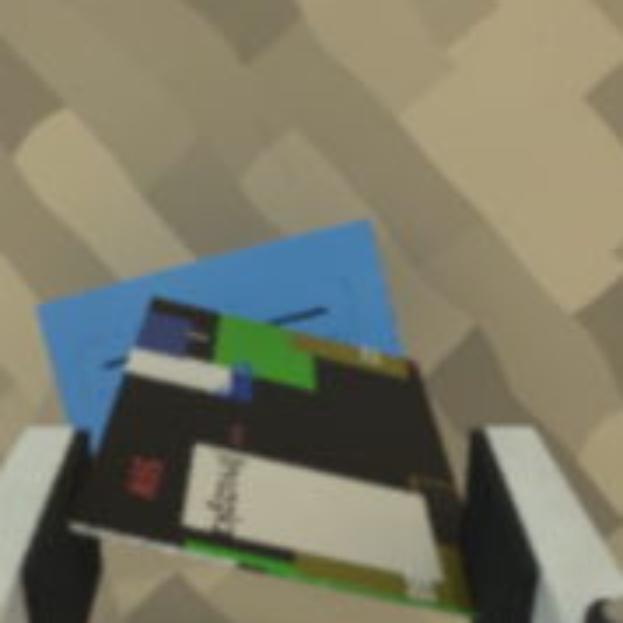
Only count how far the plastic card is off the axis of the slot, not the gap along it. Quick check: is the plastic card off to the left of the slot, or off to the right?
It's off to the right.
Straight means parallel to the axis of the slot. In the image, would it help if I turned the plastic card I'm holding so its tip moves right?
Yes
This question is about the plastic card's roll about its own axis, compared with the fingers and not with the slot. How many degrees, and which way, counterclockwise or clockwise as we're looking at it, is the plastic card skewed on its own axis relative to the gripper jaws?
14.7 degrees clockwise
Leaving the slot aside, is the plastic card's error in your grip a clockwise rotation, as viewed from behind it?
Yes
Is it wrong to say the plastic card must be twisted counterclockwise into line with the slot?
No
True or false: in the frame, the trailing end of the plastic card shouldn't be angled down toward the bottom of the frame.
True
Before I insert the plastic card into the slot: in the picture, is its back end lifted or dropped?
Dropped
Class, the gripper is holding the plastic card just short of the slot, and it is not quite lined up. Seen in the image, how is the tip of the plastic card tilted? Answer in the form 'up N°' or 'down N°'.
up 15.0°
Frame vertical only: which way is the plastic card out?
Toward the top
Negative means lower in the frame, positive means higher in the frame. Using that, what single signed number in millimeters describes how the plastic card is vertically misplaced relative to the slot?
+5 mm
